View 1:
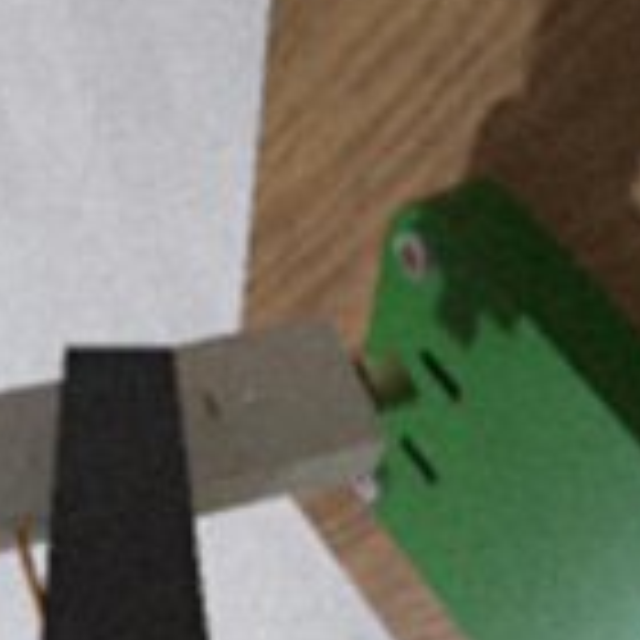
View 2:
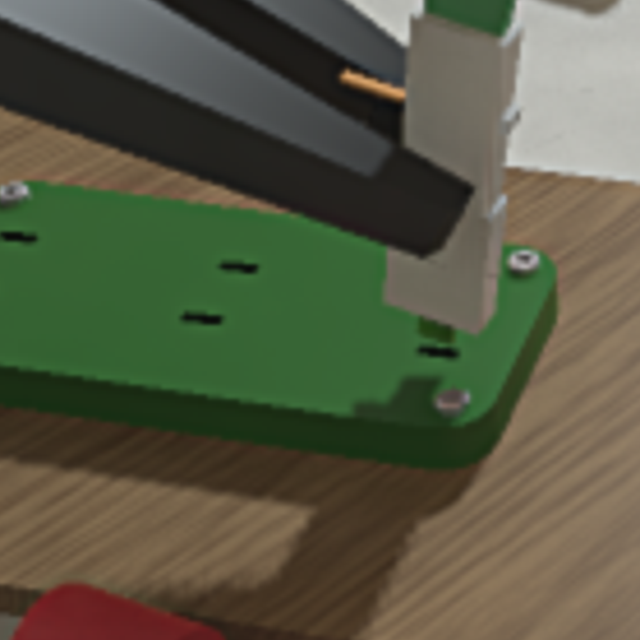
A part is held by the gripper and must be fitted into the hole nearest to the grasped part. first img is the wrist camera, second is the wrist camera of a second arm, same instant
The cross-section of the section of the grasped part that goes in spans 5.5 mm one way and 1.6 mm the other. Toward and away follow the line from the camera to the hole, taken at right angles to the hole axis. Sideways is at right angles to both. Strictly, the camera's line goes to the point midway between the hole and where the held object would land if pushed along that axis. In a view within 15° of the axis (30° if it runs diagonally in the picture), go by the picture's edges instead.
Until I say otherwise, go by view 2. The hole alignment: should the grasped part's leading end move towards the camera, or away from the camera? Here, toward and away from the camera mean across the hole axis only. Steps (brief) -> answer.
View 2: leading end at (436, 337), hole at (438, 352)
View 1: leading end at (407, 377), hole at (440, 375)
Let g be the gap along the axis, d the offset away from view 2's camera, and s the offset to the right in view 2
s ≈ -0.1 mm
In view 2 it looks 2.1 mm out along the axis: 0.8 g + 0.6 d = 2.1
In view 1 it looks -1.1 mm across the axis (down is positive): 0.79 d - 0.61 s = -1.1
Solving: g = 3.7 mm, d = -1.5 mm
Answer: Away

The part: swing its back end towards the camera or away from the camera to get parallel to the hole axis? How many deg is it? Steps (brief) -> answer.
If it were straight, the part would be seen about 54° from end-on
It's seen about 49° from end-on
Its back end leans 54 - 49 = 5° towards the camera, so its leading end points away from the camera
Answer: Away, 5 degrees

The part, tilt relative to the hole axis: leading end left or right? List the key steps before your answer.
Leading end at (436, 337)
50 mm back along its center line: (465, 39)
If it were straight, that would be at (405, 20)
The difference has a component of 57.7 px right
At about 7.96 px/mm, that's 57.7 / 7.96 = 7.2 mm
Its back end leans asin(7.2 / 50) = 8° that way, so its leading end points left
Answer: Left
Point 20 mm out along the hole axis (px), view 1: (255, 458)
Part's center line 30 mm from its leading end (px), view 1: (92, 451)
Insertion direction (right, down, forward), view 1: [0.89, -0.29, 0.35]
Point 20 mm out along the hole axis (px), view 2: (426, 235)
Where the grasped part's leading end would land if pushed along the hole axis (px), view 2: (438, 358)
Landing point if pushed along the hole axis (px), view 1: (439, 362)
